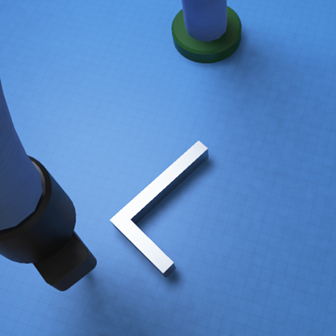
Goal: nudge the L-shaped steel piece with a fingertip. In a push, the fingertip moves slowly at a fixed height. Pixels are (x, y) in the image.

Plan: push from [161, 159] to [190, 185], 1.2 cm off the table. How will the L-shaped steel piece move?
It slides, and turns clockwise by about 25° (seen from above).
